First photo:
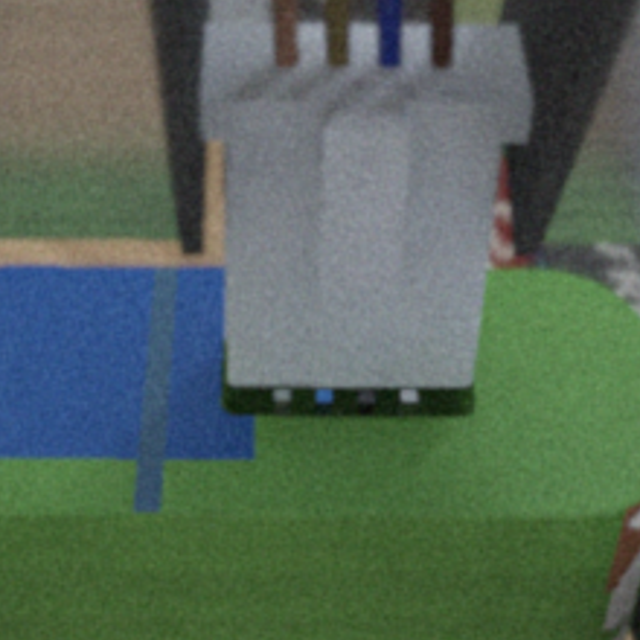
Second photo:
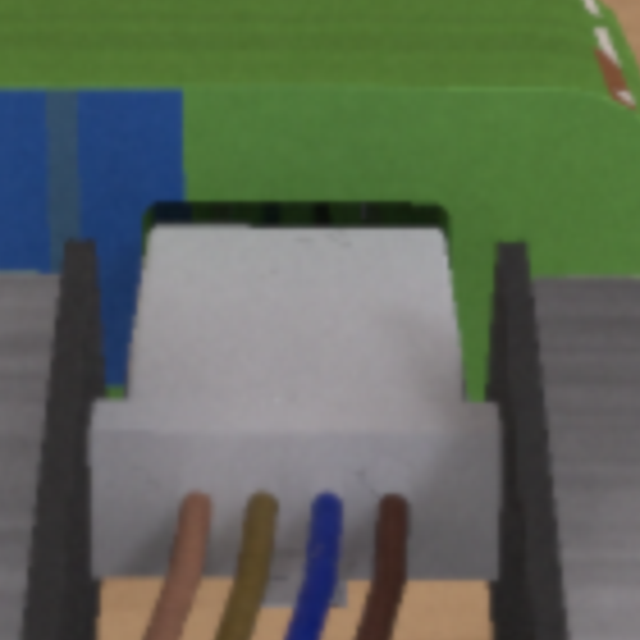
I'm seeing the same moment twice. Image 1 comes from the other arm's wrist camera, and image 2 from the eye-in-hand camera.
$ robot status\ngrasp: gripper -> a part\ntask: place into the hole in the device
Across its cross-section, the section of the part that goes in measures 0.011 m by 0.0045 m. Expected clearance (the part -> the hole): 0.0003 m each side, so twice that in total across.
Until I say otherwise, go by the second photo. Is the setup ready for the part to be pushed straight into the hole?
Yes. It's lined up and straight, so push it straight in.
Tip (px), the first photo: (348, 353)
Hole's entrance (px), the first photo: (346, 373)
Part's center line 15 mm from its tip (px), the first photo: (362, 95)
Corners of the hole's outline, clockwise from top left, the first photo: (222, 332), (467, 333), (477, 417), (219, 416)
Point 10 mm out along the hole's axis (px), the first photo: (355, 215)
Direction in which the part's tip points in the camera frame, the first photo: [-0.01, 0.77, 0.64]
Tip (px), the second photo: (295, 280)
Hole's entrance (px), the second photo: (296, 265)
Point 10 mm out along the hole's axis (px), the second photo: (295, 385)
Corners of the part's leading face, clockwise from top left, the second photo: (148, 223), (444, 225), (442, 336), (149, 335)
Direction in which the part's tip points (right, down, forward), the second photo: [0.01, -0.24, 0.97]
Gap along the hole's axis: 1 mm
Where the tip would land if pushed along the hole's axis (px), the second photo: (296, 265)
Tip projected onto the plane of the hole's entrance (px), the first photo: (346, 373)
